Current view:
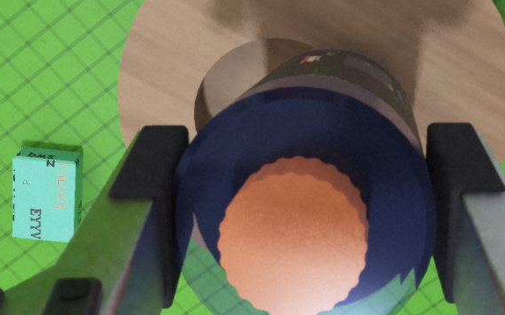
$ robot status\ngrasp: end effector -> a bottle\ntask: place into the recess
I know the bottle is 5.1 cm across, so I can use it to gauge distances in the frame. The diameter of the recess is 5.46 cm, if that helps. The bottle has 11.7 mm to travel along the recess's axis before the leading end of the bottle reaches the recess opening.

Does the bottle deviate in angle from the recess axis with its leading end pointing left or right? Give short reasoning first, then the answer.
Leading end at (333, 124)
50 mm back along its center line: (320, 161)
If it were straight, that would be at (340, 200)
The difference has a component of 20.2 px left
At about 3.96 px/mm, that's 20.2 / 3.96 = 5.1 mm
Its rear end leans asin(5.1 / 50) = 6° that way, so its leading end points right
Answer: Right
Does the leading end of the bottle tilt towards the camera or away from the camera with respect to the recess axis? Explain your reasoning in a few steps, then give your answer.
Leading end at (333, 124)
50 mm back along its center line: (320, 161)
If it were straight, that would be at (340, 200)
The difference has a component of 36.4 px towards the camera
At about 3.58 px/mm, that's 36.4 / 3.58 = 10.2 mm
Its rear end leans asin(10.2 / 50) = 12° that way, so its leading end points away from the camera
Answer: Away
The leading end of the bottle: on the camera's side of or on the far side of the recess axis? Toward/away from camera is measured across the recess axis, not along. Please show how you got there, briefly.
Leading end at (333, 124), recess at (276, 116)
Gap along the axis ≈ 11.7 mm
Pushed straight in, it lands at (332, 111)
Its miss has a component of 5.7 px towards the camera
Scale that way ≈ 2.79 px/mm
Offset = 5.7 / 2.79 = 2.0 mm
Answer: Camera's side
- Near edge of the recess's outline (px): (275, 38)
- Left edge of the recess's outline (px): (194, 116)
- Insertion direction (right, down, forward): [-0.03, -0.29, 0.96]
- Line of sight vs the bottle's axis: 11°
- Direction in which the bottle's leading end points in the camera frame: [0.07, -0.09, 0.99]
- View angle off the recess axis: 22°
